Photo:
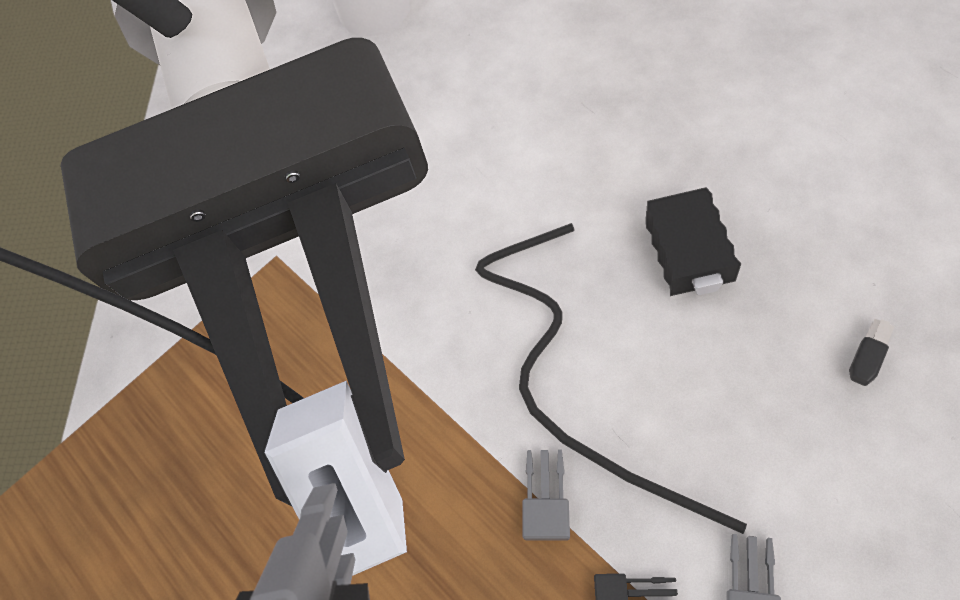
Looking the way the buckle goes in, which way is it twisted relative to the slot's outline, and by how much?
Clockwise, 10°
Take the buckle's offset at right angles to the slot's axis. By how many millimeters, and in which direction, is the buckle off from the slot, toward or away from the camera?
5.4 mm toward the camera
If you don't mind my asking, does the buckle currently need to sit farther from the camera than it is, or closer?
farther
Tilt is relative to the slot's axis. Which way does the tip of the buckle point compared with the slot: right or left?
Right
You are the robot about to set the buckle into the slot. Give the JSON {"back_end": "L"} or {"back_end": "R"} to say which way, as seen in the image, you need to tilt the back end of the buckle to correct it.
{"back_end": "R"}
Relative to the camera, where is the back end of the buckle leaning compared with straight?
Toward the camera
